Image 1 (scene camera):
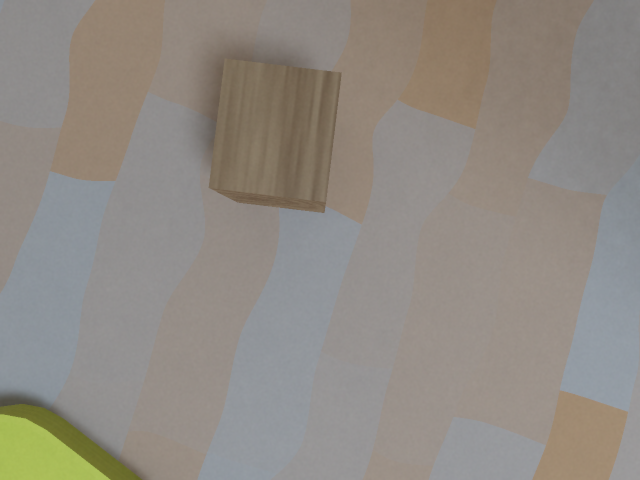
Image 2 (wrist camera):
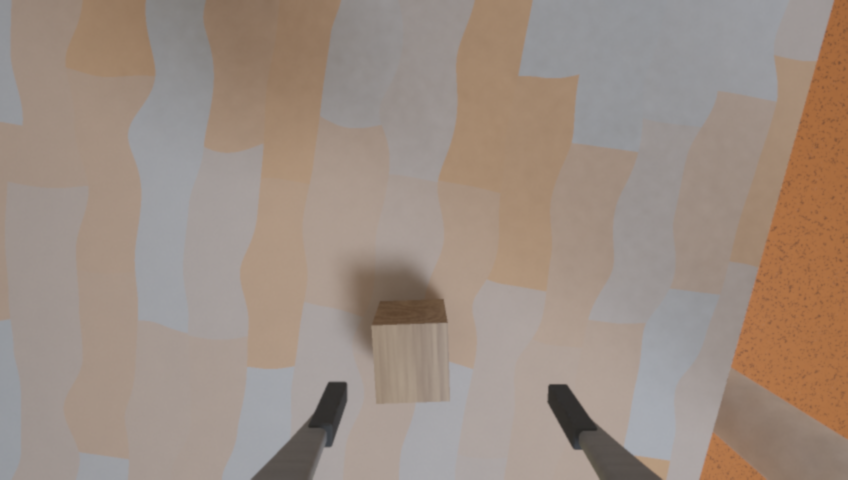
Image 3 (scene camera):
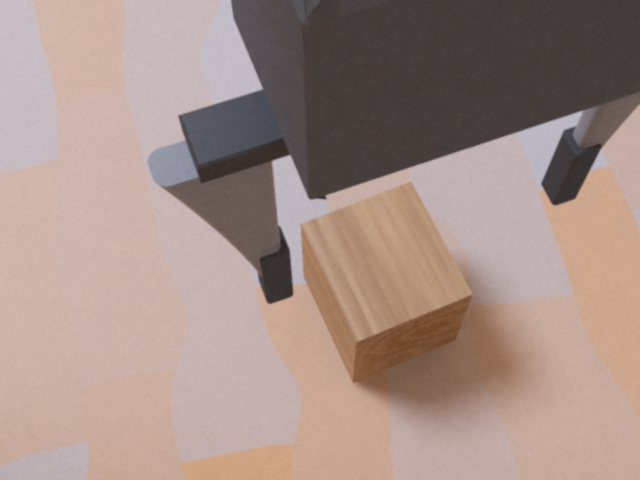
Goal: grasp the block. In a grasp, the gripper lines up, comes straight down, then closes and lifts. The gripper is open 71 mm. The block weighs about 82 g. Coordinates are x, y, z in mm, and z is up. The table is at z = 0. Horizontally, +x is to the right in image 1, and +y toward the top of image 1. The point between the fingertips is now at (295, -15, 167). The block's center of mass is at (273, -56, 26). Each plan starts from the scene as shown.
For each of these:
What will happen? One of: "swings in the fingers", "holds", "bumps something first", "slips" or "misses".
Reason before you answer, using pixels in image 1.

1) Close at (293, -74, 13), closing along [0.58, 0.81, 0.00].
Open fingertips: (284, 243) and (363, 134)
Their height above the table: 13 mm
Way in: clear.
The fingers overlap it by 39 mm from their tips.
They meet a corner or a slope.
That's too steep for friction to hold.
Answer: slips

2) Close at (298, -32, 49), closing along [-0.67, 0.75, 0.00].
Open fingertips: (280, 12) and (392, 137)
Their height above the table: 49 mm
Way in: clear.
The fingers overlap it by 3 mm from their tips.
They meet a corner or a slope.
That's too steep for friction to hold.
Answer: slips

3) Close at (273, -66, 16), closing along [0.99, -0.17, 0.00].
Open fingertips: (217, 159) and (352, 182)
Their height above the table: 16 mm
Way in: clear.
The fingers overlap it by 36 mm from their tips.
Width at the pads: 48 mm
Once gripped, the pads press on it head-on.
Weight: about 82 g
Center of mass: (282, 147), 9 mm horizontally from the middle of where it's gripped
The pads can hold that.
Answer: holds
